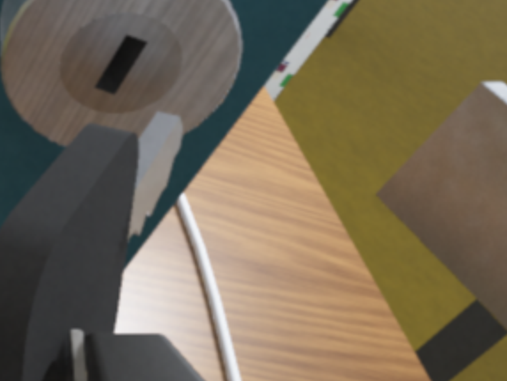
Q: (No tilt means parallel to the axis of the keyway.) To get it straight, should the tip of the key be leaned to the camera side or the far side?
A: Lean it 21° to the camera side.

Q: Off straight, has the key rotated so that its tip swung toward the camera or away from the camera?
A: Away from the camera

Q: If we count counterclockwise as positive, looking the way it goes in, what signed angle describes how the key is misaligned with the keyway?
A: 23°

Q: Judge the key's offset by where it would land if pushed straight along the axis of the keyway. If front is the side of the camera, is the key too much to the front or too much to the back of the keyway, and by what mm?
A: Too much to the back, 6.2 mm.

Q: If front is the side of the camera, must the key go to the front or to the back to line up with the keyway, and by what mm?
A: To the front, 6.2 mm.

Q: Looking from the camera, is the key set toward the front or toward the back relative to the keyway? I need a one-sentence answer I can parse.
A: It is set toward the back.

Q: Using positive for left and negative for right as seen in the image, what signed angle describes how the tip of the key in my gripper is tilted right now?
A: -19°

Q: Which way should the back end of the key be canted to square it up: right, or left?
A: It should be canted right.

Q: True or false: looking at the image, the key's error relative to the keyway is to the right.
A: True

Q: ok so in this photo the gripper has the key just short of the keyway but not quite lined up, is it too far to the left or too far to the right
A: too far to the right
